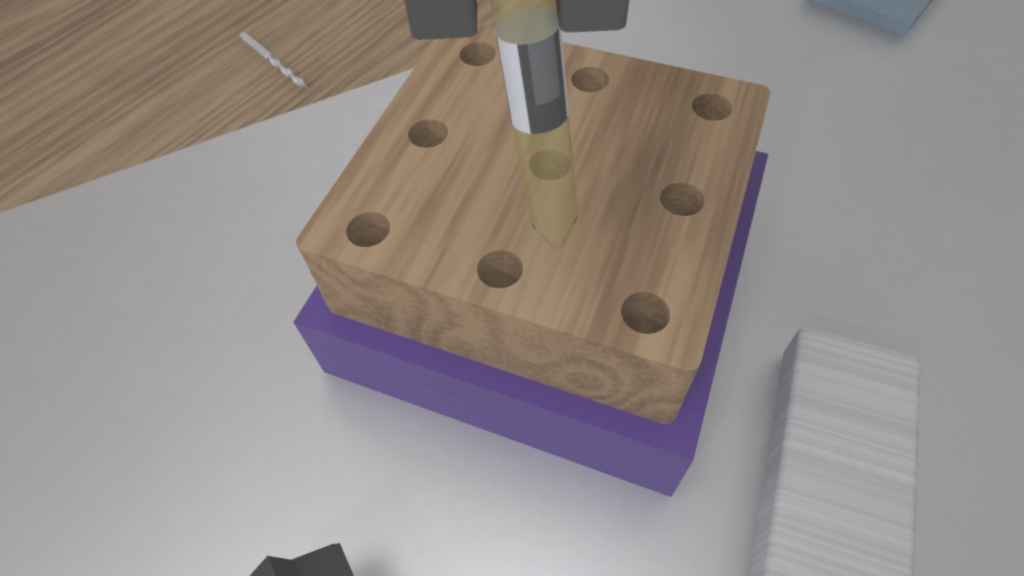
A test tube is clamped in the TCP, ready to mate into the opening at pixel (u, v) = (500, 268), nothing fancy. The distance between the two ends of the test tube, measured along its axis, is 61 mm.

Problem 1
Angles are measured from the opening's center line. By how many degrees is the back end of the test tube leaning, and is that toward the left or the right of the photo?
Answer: 6°, toward the left.
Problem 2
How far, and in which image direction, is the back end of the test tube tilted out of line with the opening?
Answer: 6° to the left
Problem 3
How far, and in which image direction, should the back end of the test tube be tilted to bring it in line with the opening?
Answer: 6° to the right
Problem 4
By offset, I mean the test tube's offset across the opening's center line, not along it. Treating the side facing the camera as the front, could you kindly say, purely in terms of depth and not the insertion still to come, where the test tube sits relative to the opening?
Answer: In front of it
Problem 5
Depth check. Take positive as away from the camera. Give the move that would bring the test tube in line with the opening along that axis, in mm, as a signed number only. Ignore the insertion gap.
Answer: +13
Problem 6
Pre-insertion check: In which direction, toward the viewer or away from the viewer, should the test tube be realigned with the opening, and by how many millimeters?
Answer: Away from the viewer, 13 mm
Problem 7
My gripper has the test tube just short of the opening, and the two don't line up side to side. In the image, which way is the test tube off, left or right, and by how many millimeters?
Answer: Right, 12 mm
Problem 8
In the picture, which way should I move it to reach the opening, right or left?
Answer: left
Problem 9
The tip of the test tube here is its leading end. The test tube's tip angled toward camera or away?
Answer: toward
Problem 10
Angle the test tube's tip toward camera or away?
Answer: away
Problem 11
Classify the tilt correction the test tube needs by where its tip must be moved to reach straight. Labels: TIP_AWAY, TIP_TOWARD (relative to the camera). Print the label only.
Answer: TIP_AWAY
